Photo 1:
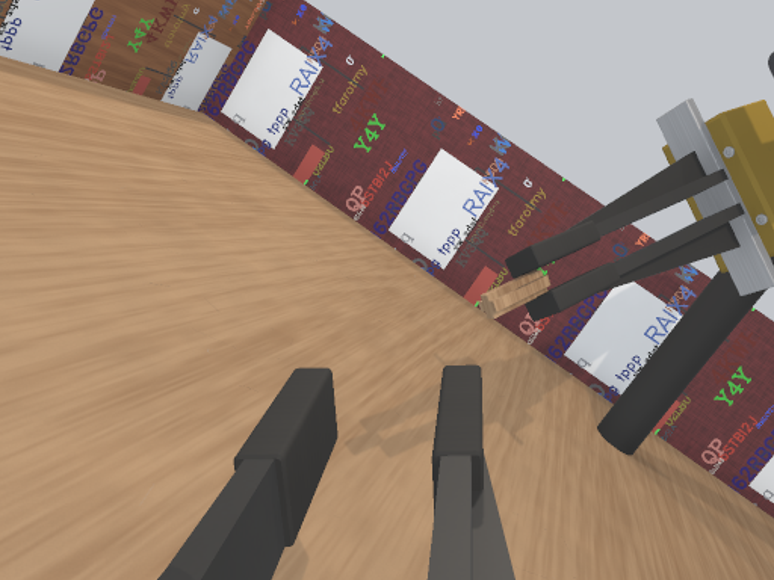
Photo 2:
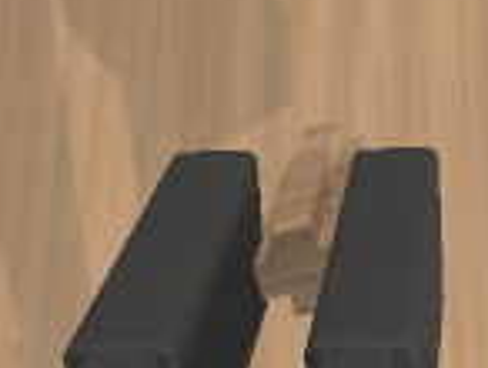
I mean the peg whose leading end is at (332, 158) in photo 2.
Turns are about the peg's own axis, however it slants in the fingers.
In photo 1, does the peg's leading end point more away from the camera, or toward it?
Toward

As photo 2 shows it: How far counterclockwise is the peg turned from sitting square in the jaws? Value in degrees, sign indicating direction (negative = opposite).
14

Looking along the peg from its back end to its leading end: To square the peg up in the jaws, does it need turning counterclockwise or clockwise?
Clockwise

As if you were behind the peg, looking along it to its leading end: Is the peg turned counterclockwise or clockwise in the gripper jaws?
Counterclockwise

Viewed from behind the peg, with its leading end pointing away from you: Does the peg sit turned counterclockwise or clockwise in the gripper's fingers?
Counterclockwise
